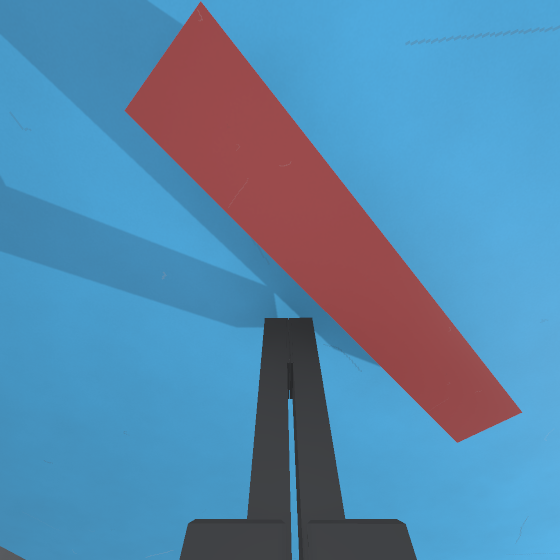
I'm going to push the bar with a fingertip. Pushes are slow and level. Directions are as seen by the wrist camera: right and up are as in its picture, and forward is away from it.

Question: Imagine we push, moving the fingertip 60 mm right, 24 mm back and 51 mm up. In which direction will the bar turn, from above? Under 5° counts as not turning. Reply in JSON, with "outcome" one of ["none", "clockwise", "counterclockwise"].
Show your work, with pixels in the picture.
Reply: The push goes from (288, 335) to (474, 196).
In the picture, it goes mostly right.
The center of mass is at (359, 277). Projected to the push's height, it's at (355, 270).
The push's line passes below the center of mass.
Pushing right, below the center of mass, turns it counterclockwise.
Answer: {"outcome": "counterclockwise"}
